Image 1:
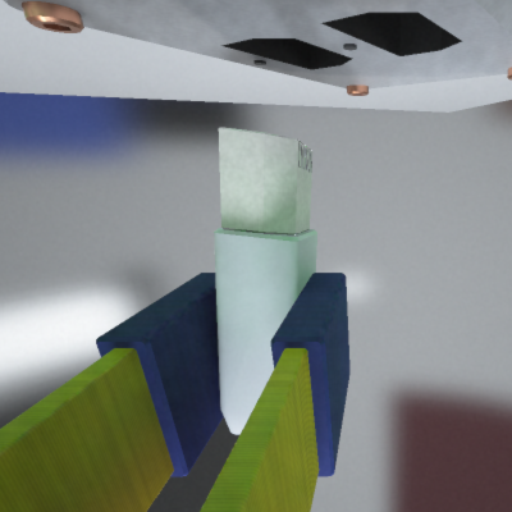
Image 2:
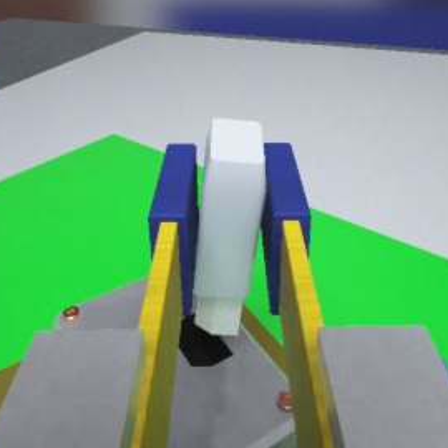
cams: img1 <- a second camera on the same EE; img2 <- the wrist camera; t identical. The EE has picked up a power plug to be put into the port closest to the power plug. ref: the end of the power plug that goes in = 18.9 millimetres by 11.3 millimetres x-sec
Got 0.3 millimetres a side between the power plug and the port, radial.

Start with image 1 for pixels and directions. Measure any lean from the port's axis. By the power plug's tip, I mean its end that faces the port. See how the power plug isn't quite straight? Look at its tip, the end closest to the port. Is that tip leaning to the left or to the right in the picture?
Right
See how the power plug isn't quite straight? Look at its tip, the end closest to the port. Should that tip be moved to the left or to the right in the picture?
Left
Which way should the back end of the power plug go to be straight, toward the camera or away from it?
Away from the camera, by 5°.
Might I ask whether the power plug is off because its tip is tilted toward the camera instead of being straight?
No
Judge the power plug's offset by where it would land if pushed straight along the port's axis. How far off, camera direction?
2 mm too far from the camera.
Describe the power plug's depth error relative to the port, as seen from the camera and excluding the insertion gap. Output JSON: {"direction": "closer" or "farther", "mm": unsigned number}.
{"direction": "farther", "mm": 2}
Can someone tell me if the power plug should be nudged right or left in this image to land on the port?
It should be nudged right.
